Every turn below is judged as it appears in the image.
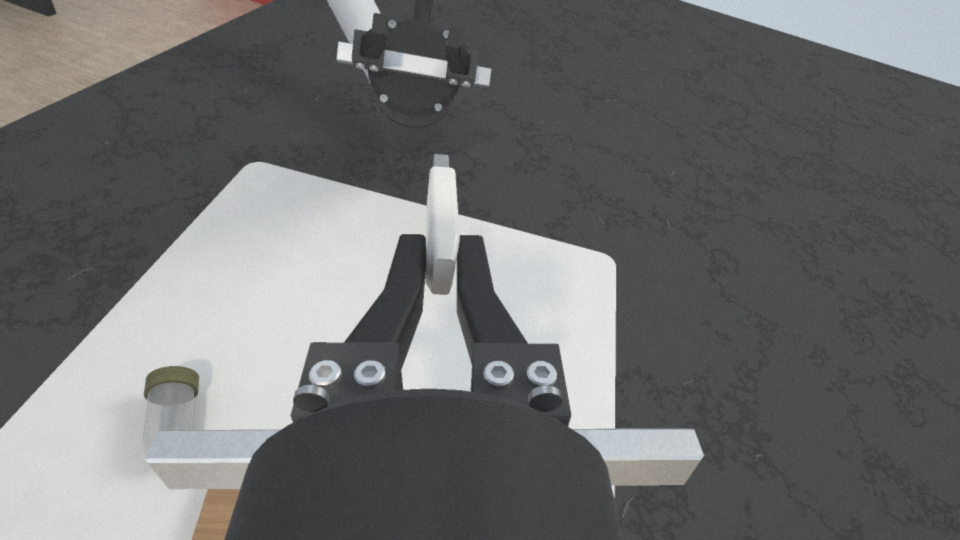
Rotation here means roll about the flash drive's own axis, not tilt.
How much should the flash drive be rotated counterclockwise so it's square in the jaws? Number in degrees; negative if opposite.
6
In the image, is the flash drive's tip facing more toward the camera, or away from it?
away
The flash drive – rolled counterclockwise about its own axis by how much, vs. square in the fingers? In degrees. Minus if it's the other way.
-6
